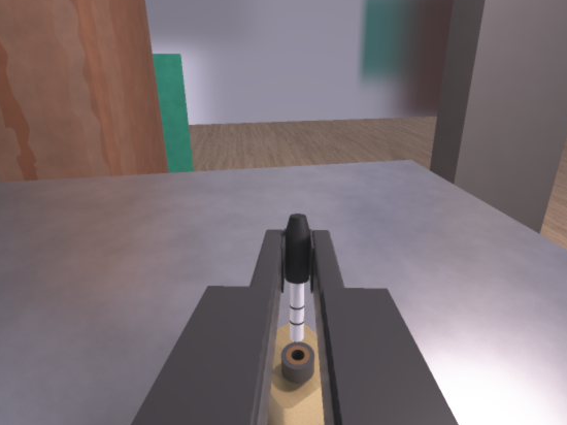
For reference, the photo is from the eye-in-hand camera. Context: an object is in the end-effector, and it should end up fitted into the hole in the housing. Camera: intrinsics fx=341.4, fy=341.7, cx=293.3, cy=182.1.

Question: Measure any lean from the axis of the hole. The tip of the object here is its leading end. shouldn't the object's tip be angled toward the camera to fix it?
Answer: no

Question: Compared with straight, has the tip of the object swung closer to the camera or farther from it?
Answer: closer

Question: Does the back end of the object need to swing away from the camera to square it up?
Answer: No

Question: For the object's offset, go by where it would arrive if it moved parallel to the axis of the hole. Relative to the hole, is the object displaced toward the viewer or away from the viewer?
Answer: Toward the viewer

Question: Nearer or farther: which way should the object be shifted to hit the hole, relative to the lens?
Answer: Farther

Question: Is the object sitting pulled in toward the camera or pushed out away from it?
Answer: Pulled in toward the camera, 7.8 mm.
